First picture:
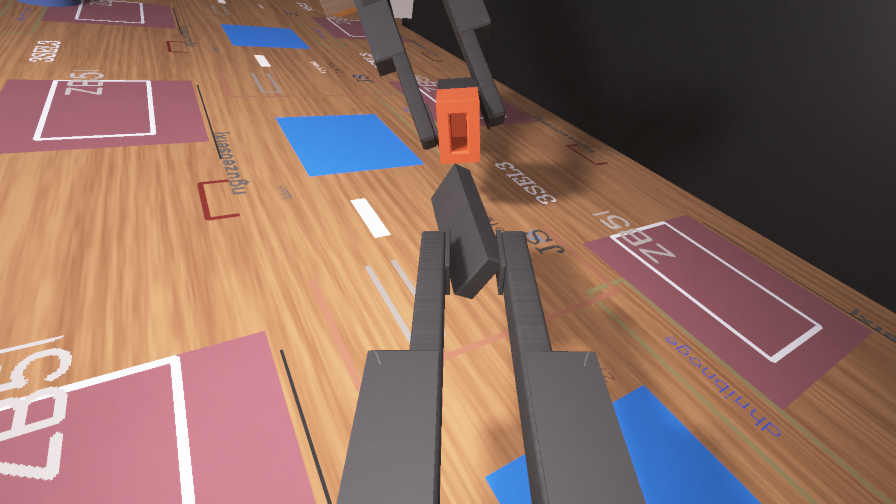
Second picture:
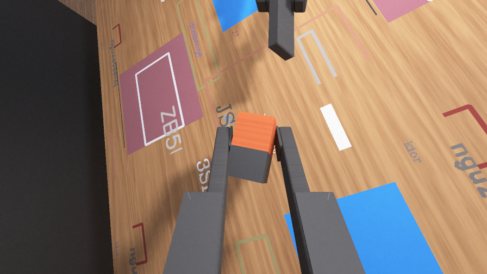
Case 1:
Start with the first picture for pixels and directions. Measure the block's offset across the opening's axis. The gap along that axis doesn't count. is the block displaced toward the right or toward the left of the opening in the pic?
toward the left
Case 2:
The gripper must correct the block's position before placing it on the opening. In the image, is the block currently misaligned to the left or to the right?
To the left
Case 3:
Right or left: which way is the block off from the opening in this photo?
It's off to the left.
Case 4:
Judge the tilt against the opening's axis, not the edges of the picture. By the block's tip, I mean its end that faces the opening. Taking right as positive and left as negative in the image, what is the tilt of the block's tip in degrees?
-10°
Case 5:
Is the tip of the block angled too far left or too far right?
Too far left
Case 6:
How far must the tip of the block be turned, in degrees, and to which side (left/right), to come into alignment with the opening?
10 degrees, right
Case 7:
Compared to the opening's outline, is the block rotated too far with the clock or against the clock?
with
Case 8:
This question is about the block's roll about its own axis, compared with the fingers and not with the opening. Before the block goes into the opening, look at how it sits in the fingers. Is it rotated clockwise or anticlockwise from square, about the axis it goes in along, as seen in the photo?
It's rotated clockwise from square.
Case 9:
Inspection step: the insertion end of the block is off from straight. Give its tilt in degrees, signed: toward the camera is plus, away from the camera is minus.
4°
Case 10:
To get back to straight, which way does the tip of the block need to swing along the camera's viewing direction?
Away from the camera
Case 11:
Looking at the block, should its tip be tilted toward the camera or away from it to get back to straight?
away
